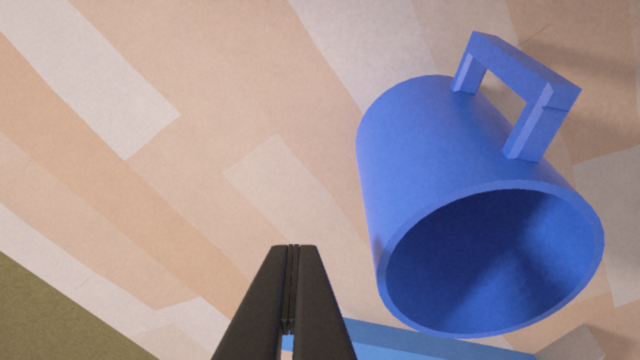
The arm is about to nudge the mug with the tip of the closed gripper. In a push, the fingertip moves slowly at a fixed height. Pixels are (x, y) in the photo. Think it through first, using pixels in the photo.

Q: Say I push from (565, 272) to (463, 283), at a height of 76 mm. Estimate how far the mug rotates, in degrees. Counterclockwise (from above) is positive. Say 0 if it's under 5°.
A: Center of mass: (448, 174)
Looking along the push, its line passes 45 mm left of the center of mass.
Pushing on the left turns it clockwise.
Answer: -22
